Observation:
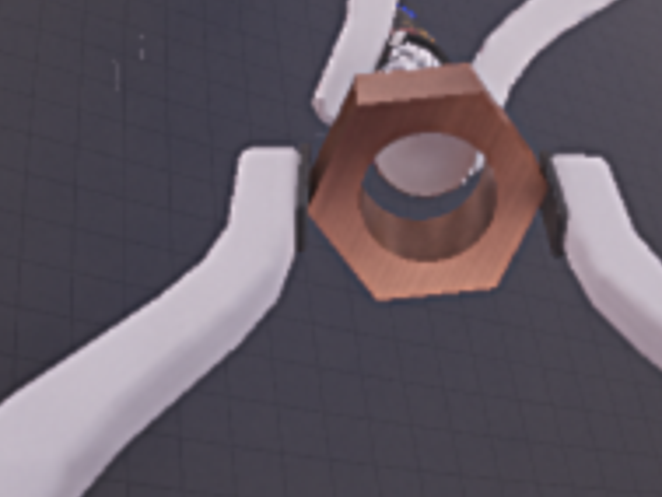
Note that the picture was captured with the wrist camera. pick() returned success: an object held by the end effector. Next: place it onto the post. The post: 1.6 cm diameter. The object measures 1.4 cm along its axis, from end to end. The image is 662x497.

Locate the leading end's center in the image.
[420, 161]
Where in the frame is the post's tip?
[426, 143]
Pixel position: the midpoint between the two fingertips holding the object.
[424, 167]
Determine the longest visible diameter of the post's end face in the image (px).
106 px
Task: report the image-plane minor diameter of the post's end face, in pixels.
103 px
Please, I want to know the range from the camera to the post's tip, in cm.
15.1 cm
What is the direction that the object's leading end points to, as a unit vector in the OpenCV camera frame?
[-0.01, -0.31, 0.95]
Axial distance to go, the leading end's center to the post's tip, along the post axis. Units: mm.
Hard to tell when looking along the axis: about 0 to 11 mm. A look from the side would settle it.
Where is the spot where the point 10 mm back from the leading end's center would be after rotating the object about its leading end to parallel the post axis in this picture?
[426, 177]
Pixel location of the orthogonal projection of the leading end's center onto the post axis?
[428, 150]
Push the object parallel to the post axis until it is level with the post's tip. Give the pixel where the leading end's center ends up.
[418, 154]
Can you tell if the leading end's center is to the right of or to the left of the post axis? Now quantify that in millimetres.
Left, 1.1 mm
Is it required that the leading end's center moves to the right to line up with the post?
Yes
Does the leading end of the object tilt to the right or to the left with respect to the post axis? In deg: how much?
0°
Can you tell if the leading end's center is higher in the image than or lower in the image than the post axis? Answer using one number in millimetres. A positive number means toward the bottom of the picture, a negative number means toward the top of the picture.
+1.4
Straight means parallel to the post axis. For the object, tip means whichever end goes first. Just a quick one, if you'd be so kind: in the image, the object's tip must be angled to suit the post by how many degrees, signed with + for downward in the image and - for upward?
+8°
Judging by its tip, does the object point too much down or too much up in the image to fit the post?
up
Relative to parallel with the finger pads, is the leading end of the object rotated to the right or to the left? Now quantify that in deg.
Left, 1°
